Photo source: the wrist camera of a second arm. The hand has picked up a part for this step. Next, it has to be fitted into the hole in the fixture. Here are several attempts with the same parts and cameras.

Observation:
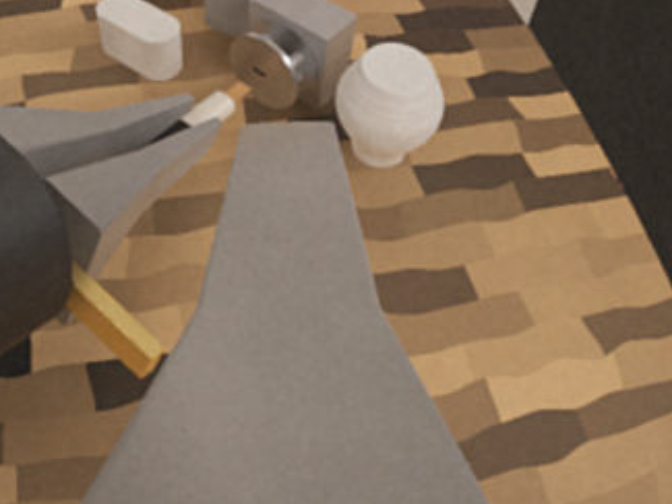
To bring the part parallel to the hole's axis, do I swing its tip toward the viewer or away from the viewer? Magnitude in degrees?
Toward, 3 deg
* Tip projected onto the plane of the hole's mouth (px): (254, 79)

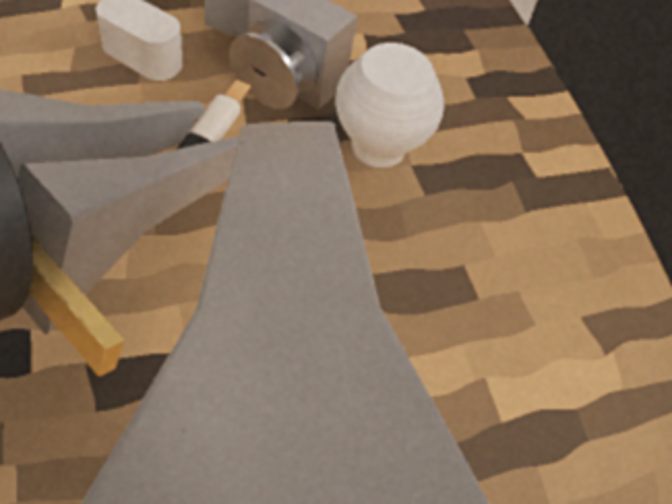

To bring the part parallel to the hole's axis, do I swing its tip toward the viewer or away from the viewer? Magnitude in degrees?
Toward, 8 deg
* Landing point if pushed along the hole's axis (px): (262, 68)

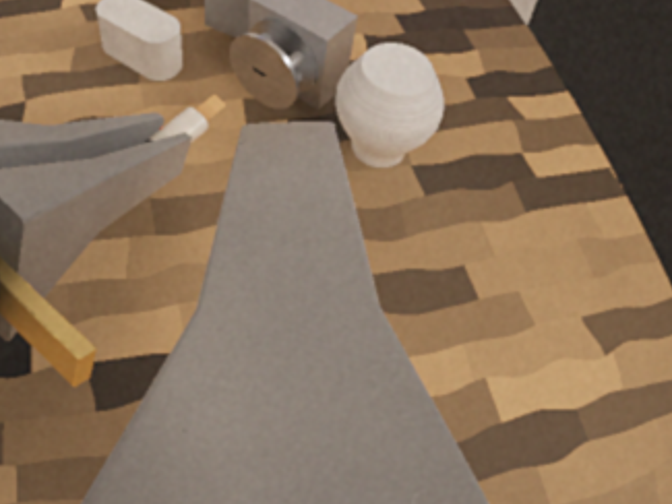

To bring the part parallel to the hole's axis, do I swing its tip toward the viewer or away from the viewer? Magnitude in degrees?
0 deg
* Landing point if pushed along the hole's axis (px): (259, 68)

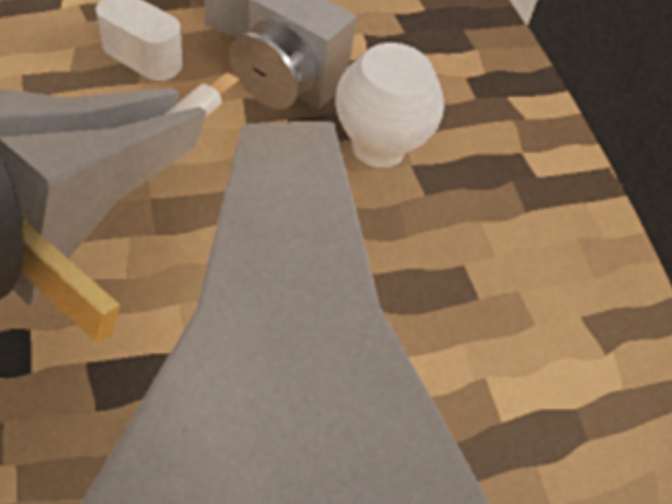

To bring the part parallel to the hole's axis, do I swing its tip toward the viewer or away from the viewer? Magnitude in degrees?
0 deg
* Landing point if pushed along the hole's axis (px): (251, 62)

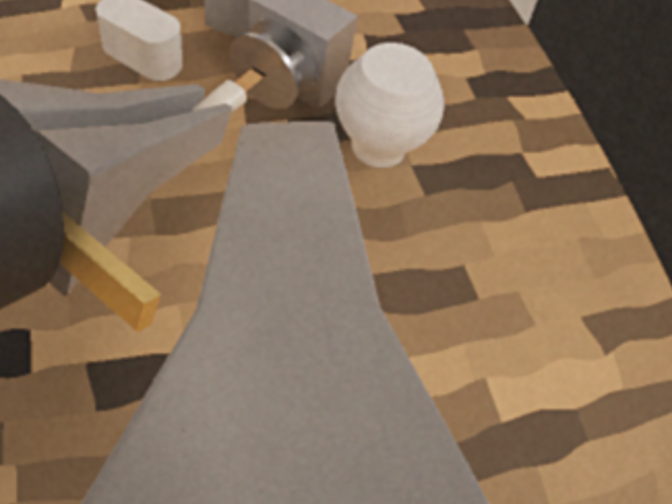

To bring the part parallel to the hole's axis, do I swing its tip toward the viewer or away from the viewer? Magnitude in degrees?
0 deg
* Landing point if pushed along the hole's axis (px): (259, 72)
